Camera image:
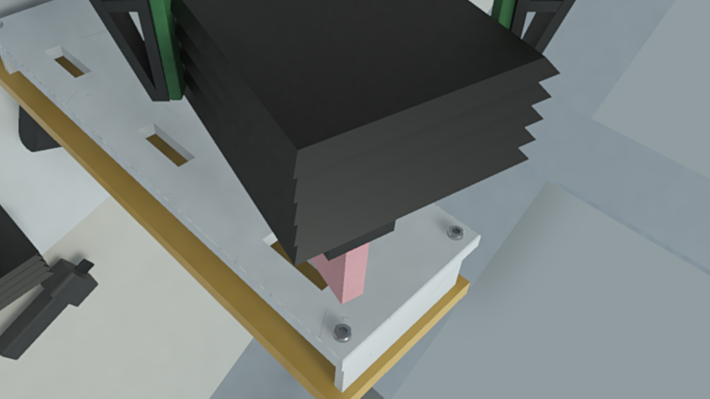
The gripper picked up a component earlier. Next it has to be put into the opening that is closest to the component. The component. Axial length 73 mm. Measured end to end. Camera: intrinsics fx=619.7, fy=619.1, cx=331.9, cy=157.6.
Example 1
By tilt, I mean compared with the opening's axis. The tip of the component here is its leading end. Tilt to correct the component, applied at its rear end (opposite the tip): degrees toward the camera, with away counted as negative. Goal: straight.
-2°
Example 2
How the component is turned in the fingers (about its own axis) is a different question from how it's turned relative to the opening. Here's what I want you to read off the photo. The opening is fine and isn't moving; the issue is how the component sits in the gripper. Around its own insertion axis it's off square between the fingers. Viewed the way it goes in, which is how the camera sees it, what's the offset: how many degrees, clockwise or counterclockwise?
30 degrees counterclockwise
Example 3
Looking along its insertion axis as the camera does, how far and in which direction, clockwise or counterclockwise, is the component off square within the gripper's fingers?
It's 30° counterclockwise off square in the fingers.
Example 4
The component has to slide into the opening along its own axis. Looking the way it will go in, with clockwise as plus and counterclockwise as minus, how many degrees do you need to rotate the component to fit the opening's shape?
-15°
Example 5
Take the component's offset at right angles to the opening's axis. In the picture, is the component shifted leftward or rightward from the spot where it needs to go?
It's shifted rightward.
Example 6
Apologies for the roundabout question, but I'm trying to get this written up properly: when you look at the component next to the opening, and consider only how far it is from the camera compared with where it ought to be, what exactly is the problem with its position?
It's too close to the camera
